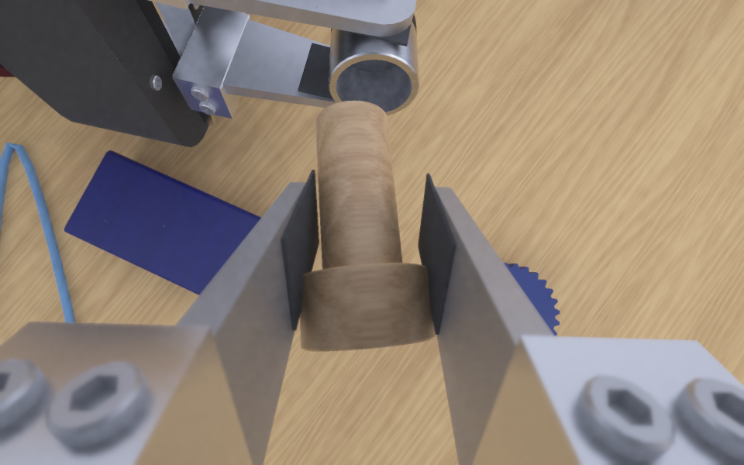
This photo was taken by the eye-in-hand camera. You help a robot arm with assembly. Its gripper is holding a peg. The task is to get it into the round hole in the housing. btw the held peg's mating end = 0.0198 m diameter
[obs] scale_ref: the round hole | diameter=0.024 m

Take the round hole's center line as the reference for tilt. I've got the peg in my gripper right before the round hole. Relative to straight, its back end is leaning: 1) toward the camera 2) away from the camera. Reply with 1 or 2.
2
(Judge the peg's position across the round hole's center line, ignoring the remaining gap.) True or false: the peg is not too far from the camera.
True
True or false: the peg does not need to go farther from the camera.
False
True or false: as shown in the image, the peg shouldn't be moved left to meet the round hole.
True
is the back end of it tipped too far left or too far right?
right
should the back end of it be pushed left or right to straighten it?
left
